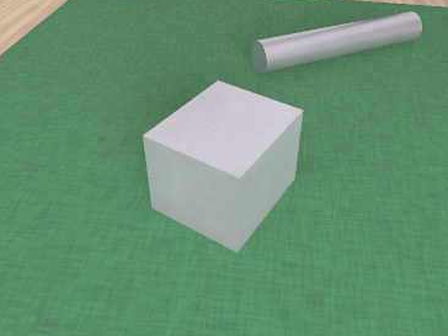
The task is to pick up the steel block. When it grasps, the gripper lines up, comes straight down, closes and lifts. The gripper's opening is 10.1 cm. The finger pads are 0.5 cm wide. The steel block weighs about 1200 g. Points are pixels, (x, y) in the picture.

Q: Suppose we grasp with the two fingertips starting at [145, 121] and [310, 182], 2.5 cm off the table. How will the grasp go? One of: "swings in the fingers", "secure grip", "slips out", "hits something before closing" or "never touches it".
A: secure grip
